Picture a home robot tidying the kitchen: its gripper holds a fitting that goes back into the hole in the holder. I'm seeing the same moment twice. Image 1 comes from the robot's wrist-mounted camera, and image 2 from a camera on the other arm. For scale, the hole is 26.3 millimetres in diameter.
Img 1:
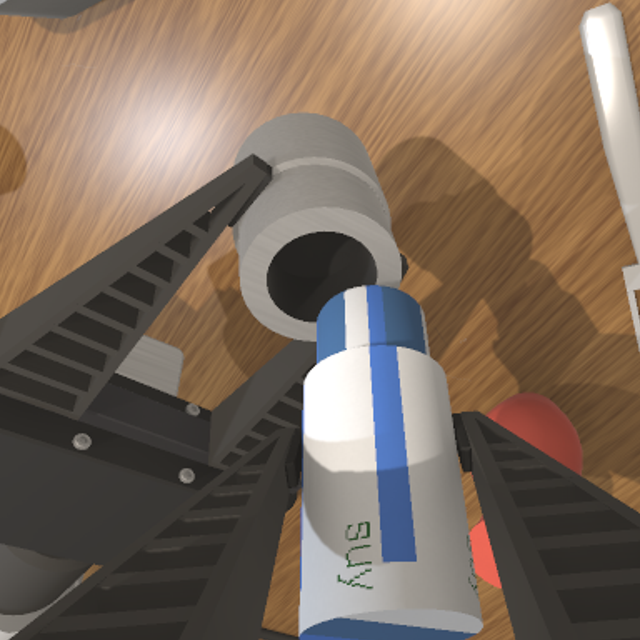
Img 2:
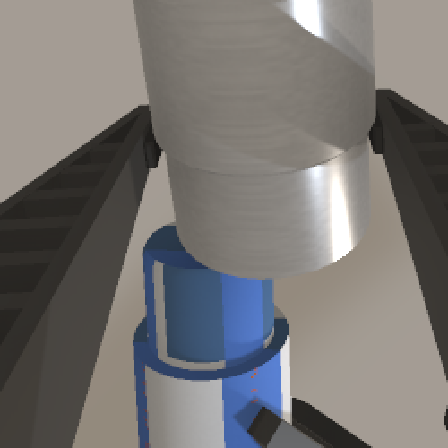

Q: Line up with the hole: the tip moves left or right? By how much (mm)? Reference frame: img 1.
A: 9.0 mm left
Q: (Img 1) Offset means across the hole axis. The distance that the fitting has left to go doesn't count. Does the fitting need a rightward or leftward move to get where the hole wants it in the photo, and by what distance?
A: Leftward, 9.0 mm
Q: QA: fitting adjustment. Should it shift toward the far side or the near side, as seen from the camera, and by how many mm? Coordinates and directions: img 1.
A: Near side, 10.5 mm
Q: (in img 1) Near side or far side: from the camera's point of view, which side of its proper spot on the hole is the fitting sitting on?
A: Far side
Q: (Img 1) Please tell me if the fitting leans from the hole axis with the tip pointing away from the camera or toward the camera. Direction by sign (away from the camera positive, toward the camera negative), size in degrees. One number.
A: -11
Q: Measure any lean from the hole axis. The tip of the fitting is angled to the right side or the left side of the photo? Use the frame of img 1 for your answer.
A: It is angled to the right side.
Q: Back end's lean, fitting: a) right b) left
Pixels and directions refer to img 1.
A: b
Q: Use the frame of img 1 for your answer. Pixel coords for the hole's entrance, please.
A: [322, 279]
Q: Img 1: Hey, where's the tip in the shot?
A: [370, 319]
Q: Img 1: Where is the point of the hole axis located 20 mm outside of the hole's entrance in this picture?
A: [333, 333]
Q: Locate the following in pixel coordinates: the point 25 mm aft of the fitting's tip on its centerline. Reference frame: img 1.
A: [376, 408]
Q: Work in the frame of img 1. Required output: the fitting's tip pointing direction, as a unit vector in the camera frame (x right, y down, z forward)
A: [-0.06, -0.79, 0.61]
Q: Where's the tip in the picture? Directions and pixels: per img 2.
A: [207, 239]
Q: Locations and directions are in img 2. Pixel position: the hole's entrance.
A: [273, 211]
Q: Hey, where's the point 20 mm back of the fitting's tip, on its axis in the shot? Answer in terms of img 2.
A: [211, 332]
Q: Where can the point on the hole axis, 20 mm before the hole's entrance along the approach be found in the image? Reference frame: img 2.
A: [280, 291]
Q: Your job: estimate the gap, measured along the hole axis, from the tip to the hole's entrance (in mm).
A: 5.9
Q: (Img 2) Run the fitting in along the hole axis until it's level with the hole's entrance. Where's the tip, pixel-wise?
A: [204, 215]
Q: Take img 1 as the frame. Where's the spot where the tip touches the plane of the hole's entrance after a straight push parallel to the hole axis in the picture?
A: [366, 305]
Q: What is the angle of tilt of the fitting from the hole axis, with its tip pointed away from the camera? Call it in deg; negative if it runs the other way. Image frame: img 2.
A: 13
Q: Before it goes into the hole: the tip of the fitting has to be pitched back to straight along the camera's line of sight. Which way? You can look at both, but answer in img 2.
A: Toward the lens
